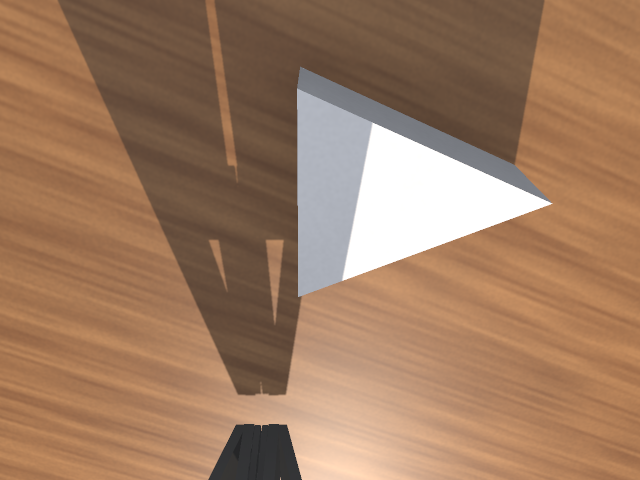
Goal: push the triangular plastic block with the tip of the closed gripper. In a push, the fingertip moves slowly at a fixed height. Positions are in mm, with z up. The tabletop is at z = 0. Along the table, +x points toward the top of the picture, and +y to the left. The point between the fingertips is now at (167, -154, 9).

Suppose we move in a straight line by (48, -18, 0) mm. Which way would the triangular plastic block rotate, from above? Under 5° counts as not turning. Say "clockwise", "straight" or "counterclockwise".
clockwise
